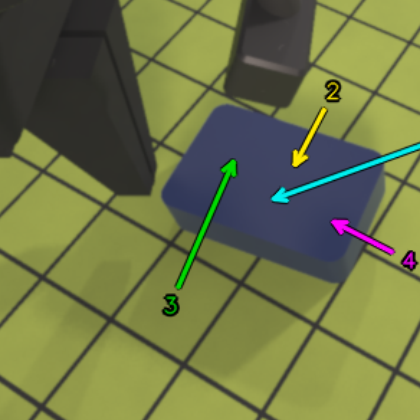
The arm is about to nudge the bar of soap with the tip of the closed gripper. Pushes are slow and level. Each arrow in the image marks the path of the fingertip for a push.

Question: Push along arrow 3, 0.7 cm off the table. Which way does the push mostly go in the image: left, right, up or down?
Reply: up

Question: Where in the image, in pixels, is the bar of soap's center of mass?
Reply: [279, 190]

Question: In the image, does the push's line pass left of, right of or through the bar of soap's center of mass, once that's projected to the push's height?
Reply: Left of it

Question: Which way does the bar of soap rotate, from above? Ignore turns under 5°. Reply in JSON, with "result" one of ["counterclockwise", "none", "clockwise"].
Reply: {"result": "clockwise"}
